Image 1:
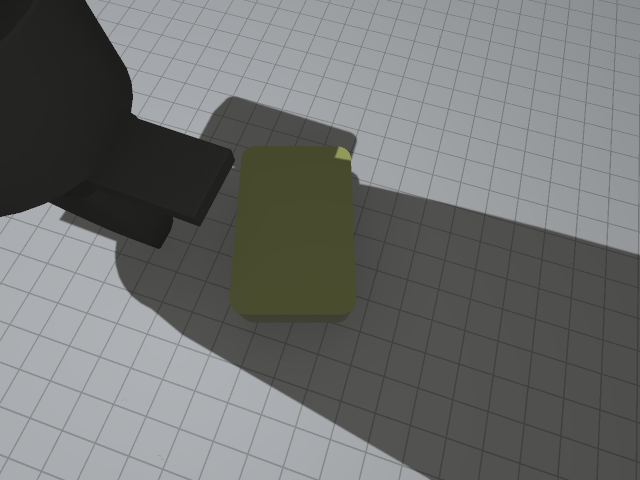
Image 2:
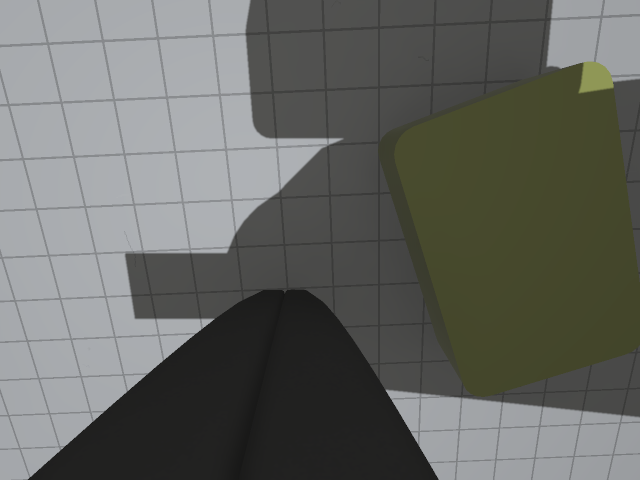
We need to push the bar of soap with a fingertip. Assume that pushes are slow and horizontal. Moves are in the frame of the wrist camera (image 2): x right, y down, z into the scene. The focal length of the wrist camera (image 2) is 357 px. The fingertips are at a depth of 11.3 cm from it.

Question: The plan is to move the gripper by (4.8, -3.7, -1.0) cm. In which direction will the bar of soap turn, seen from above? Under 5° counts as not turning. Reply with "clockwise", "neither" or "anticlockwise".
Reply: clockwise

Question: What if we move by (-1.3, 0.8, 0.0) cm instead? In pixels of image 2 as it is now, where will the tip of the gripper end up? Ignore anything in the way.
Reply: (245, 331)

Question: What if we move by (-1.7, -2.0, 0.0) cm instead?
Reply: (232, 242)

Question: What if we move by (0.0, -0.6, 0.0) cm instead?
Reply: (285, 286)
